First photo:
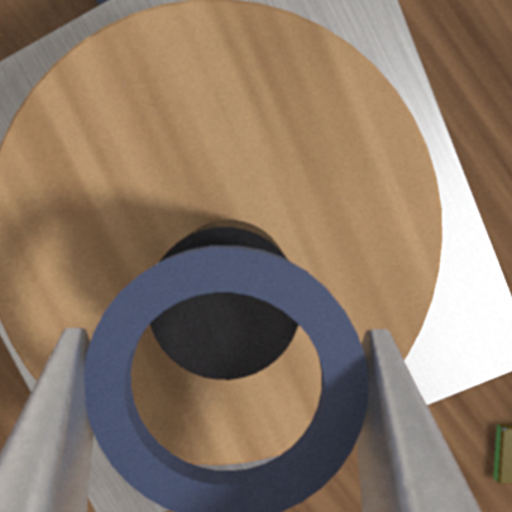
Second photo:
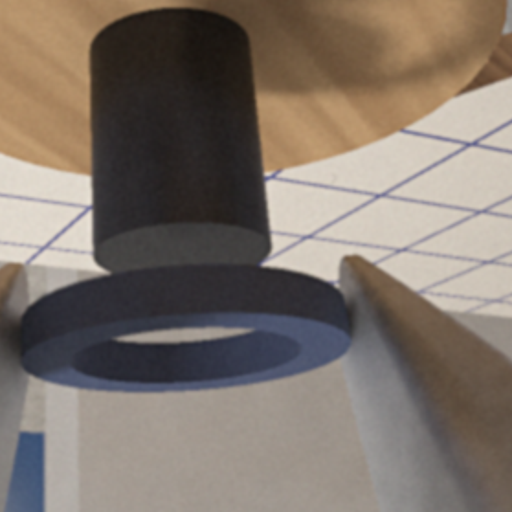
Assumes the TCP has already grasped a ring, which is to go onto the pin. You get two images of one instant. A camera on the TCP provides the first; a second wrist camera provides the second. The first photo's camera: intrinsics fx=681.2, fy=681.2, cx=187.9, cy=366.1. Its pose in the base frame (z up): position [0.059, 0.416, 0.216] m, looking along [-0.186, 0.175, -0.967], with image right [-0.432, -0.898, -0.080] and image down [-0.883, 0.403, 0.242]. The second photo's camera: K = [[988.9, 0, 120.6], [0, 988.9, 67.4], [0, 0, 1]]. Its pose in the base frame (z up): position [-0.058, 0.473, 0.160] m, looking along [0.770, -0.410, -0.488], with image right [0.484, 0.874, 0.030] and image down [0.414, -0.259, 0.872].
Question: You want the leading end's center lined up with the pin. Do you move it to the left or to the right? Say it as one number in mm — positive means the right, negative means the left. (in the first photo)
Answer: -0.5
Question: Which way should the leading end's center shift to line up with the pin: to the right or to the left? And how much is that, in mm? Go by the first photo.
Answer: 0.5 mm left
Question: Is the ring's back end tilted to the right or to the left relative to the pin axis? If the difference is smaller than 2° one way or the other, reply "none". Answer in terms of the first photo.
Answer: none
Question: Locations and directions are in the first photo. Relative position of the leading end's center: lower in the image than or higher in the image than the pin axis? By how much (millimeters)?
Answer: 8.4 mm lower
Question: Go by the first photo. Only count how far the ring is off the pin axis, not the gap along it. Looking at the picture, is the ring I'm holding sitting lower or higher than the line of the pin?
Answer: lower
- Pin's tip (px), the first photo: (223, 305)
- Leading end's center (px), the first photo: (224, 381)
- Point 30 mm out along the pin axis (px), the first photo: (214, 353)
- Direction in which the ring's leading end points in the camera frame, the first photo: [0.10, -0.24, 0.97]
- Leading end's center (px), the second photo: (182, 313)
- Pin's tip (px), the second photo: (182, 254)
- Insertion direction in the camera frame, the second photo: [-0.03, -0.87, 0.49]
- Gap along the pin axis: 9.5 mm
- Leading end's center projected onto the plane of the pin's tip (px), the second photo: (177, 230)
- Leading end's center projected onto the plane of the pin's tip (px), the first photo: (226, 364)
